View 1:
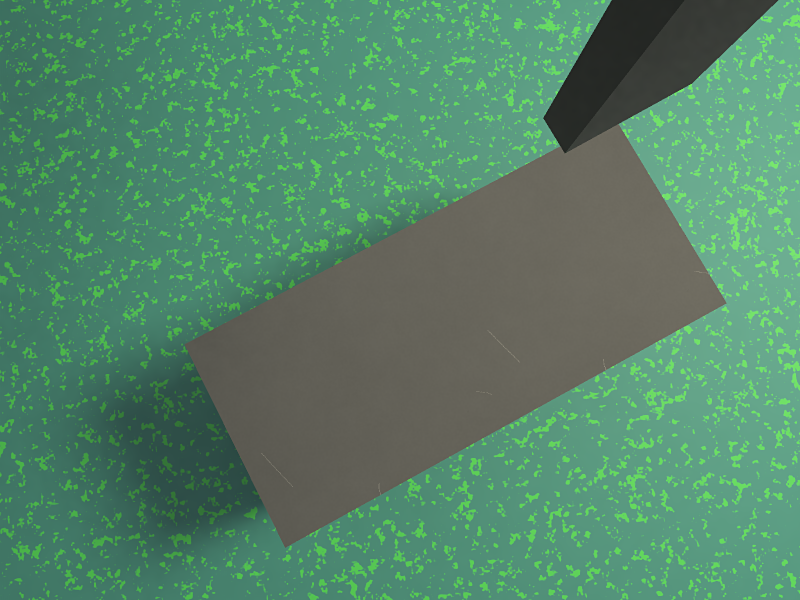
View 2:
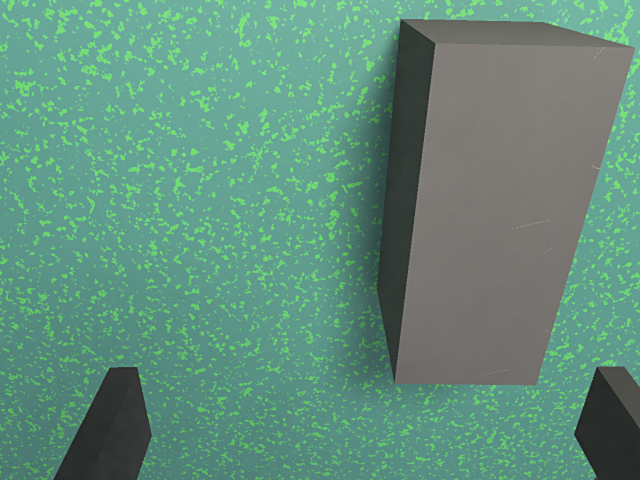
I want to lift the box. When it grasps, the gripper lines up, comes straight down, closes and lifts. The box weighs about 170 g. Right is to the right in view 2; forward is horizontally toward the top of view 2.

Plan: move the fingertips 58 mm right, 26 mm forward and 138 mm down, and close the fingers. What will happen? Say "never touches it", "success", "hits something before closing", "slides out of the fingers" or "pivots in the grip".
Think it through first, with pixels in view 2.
Open fingertips: [375, 98] and [585, 99]
Their height above the table: 35 mm
Way in: clear.
The fingers overlap it by 41 mm from their tips.
Width at the pads: 63 mm
Once gripped, the pads press on it head-on.
Weight: about 170 g
Center of mass: [468, 203], 45 mm horizontally from the middle of where it's gripped
The pads can hold that.
Answer: success
